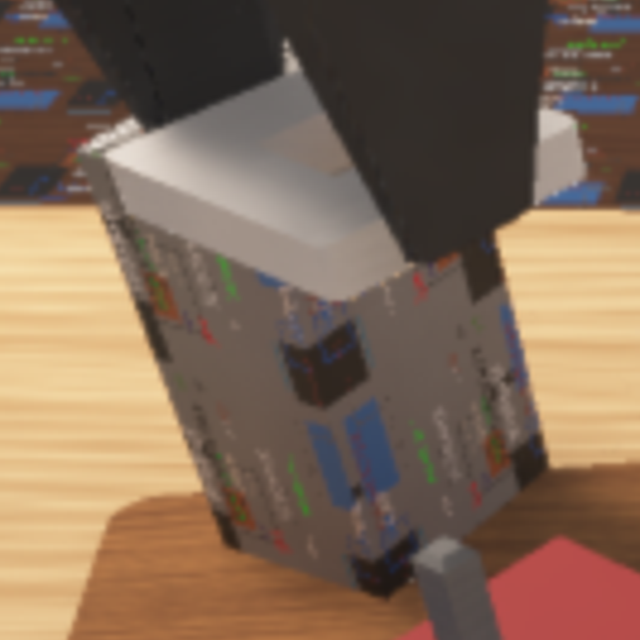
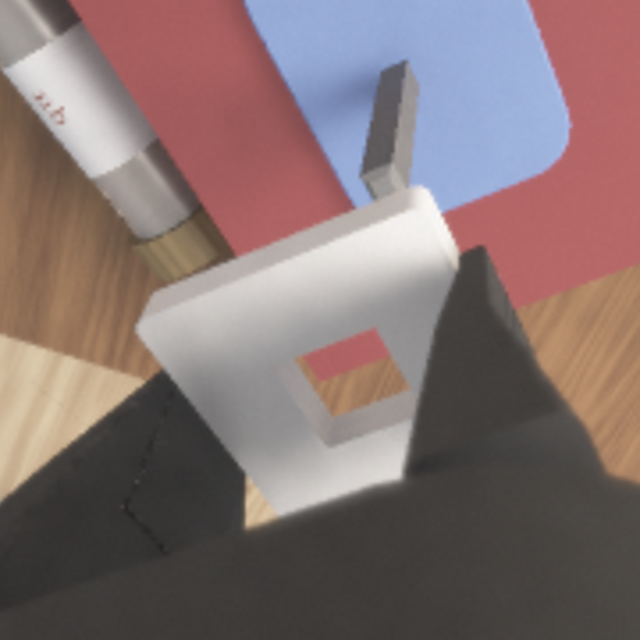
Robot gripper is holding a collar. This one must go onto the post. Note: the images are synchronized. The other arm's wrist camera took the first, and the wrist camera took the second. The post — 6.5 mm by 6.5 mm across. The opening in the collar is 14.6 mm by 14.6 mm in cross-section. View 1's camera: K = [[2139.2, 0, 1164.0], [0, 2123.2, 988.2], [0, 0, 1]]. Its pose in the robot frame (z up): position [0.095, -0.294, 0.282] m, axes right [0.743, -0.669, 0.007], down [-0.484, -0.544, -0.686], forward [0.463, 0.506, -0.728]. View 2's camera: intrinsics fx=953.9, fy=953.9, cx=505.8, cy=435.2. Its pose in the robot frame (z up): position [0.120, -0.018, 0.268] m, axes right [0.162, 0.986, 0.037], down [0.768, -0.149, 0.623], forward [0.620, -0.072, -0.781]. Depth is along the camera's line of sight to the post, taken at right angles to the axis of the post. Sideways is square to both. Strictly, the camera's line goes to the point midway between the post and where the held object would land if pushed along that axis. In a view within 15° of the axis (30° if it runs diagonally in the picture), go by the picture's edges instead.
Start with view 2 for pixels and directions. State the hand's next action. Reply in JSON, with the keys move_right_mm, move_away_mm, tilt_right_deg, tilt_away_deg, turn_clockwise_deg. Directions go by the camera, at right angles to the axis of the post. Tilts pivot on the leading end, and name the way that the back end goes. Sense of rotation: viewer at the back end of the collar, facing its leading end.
{"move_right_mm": 0.4, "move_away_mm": -2.1, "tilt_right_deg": 0, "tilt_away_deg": 0, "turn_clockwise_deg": 0}

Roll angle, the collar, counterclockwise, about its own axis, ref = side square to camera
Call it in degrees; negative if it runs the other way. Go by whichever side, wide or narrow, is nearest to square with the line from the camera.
+35
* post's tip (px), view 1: [442, 547]
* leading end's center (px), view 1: [359, 193]
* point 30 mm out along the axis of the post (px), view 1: [386, 351]
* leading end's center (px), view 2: [354, 360]
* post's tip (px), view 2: [383, 188]
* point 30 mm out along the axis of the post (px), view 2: [371, 272]
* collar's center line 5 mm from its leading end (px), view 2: [351, 382]
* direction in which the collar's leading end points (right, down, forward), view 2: [-0.04, -0.62, 0.78]
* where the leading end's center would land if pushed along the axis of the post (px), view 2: [379, 198]
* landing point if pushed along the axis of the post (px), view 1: [458, 546]
